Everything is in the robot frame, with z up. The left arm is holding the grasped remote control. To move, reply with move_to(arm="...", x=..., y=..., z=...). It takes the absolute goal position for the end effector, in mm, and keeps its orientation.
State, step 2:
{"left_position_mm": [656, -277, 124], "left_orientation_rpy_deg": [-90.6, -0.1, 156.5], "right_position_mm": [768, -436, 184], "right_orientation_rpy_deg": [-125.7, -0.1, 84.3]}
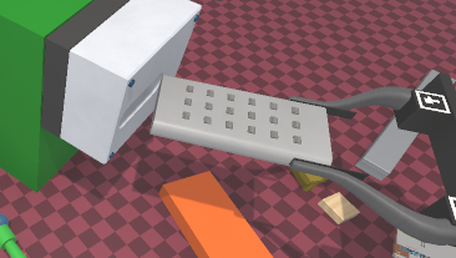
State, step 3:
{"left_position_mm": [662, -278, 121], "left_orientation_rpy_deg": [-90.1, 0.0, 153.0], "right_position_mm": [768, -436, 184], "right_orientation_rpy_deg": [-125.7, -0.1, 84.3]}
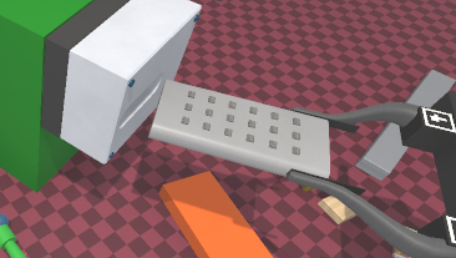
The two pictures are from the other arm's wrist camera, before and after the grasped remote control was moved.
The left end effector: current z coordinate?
121 mm
